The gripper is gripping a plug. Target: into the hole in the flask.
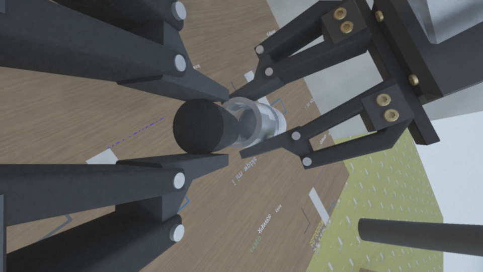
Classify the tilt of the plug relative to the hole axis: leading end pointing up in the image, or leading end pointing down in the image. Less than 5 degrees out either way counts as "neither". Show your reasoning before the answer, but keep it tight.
Leading end at x=223, y=129
20 mm back along its center line: x=206, y=127
If it were straight, that would be at x=202, y=128
The difference has a component of 0.8 px up in the image
At about 2.17 px/mm, that's 0.8 / 2.17 = 0.4 mm
Its tail end leans asin(0.4 / 20) = 1° that way, so its leading end points down in the image
Answer: neither
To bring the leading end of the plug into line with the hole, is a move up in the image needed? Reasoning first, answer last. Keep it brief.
Leading end at x=223, y=129, hole at x=237, y=122
Gap along the axis ≈ 11.8 mm
Pushed straight in, it lands at x=233, y=130
Its miss has a component of 8.1 px down in the image
Scale that way ≈ 1.69 px/mm
Offset = 8.1 / 1.69 = 4.8 mm
Answer: yes
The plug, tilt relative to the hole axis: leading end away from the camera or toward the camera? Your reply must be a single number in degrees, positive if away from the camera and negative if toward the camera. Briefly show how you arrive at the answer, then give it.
If it were straight, the plug would be seen about 29° from end-on
It's seen about 23° from end-on
Its tail end leans 29 - 23 = 6° toward the camera, so its leading end points away from the camera
Answer: 6
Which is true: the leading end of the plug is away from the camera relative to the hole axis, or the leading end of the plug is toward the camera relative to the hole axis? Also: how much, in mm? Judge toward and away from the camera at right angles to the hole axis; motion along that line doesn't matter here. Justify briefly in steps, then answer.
Leading end at x=223, y=129, hole at x=237, y=122
Gap along the axis ≈ 11.8 mm
Pushed straight in, it lands at x=233, y=130
Its miss has a component of 3.7 px away from the camera
Scale that way ≈ 1.52 px/mm
Offset = 3.7 / 1.52 = 2.4 mm
Answer: away, 2.4 mm
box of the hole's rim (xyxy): [220, 102, 256, 142]
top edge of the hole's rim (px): x=239, y=102
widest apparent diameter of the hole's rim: 40 px
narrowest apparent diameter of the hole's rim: 36 px
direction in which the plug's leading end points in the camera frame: [0.31, 0.01, 0.95]
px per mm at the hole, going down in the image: 1.7
